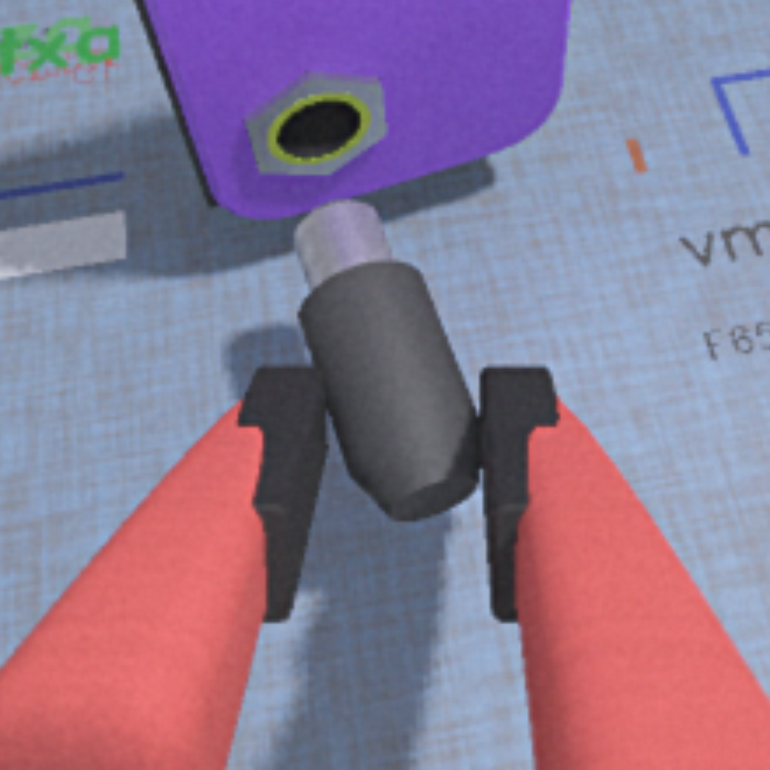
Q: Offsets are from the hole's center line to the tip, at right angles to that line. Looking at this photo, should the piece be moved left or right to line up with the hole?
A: It should be moved right.

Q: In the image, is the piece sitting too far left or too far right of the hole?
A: Left

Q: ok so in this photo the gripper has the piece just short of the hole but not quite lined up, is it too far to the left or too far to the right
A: too far to the left

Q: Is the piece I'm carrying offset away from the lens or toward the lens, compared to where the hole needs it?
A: It's offset away from the lens.

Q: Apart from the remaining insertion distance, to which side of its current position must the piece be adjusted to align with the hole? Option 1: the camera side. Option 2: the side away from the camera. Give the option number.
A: 1
